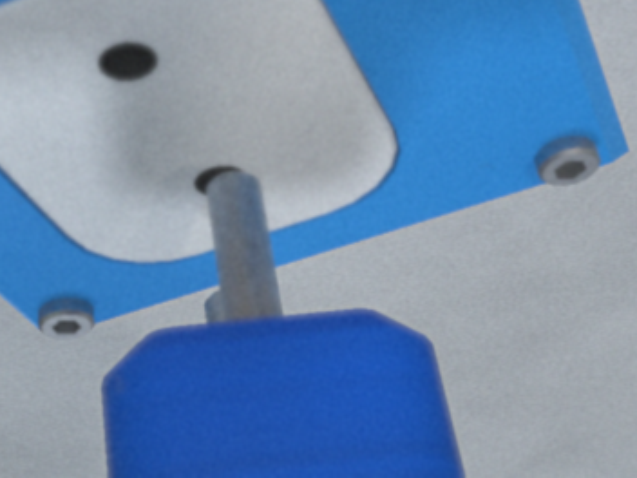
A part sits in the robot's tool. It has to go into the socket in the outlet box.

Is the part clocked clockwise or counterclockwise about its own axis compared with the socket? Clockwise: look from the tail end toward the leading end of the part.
clockwise
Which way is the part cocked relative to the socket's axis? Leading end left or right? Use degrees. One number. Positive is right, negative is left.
-1
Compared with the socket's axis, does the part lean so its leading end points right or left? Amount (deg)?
1° left
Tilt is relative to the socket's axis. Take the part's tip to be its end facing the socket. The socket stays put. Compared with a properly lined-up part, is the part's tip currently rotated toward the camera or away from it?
The tip is rotated 2° toward the camera.
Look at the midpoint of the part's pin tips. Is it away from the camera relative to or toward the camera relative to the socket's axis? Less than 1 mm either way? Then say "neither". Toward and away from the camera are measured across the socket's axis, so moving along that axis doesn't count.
away
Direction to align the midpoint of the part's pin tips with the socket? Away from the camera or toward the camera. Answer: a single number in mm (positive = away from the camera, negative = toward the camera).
-8.4
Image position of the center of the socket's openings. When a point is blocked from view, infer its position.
(177, 125)
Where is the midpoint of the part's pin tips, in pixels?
(229, 243)
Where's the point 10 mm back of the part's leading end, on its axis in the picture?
(245, 350)
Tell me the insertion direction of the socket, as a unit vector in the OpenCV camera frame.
[-0.09, -0.75, 0.66]
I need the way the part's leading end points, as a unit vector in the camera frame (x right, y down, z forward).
[-0.11, -0.77, 0.63]
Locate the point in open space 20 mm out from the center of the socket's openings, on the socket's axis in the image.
(200, 336)
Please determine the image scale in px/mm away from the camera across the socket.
7.2
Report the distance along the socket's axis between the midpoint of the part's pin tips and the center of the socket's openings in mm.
7.0 mm
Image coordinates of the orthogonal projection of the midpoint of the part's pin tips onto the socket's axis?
(184, 193)
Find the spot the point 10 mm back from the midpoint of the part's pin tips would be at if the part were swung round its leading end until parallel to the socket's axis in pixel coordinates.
(243, 348)
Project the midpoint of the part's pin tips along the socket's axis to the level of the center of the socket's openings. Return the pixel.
(221, 177)
